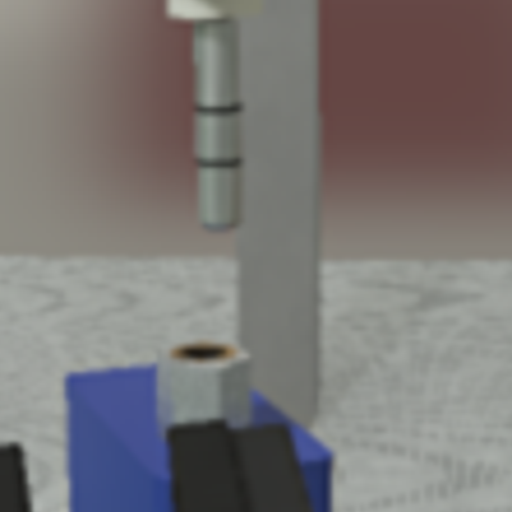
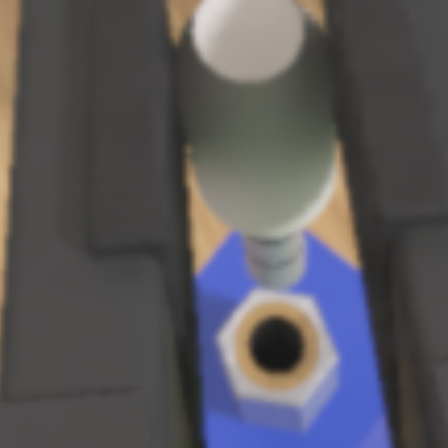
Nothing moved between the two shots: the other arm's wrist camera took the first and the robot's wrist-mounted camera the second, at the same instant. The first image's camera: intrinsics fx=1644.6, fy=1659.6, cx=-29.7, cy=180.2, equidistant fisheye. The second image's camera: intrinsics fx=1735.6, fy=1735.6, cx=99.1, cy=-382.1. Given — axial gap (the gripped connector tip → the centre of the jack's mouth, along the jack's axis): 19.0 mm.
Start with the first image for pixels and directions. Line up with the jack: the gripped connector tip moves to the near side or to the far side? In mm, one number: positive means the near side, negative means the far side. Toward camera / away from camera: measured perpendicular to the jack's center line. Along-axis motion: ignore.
-2.5
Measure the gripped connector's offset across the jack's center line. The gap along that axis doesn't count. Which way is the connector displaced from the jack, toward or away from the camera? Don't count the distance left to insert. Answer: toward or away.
toward
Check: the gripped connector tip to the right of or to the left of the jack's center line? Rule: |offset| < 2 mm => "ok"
Right
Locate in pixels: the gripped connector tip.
(220, 227)
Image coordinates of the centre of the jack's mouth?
(203, 352)
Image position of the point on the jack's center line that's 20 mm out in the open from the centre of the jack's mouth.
(201, 217)
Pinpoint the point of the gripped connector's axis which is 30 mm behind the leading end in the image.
(216, 14)
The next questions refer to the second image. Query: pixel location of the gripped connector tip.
(275, 262)
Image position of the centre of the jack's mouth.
(276, 345)
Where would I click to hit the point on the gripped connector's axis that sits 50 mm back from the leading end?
(254, 82)
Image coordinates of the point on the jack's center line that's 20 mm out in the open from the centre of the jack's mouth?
(269, 295)
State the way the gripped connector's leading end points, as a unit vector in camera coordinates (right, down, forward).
[0.12, 0.60, 0.79]
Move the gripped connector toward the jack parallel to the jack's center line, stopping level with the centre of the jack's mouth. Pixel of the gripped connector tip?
(281, 312)
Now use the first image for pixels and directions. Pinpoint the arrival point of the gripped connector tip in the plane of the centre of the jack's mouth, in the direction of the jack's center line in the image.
(222, 356)
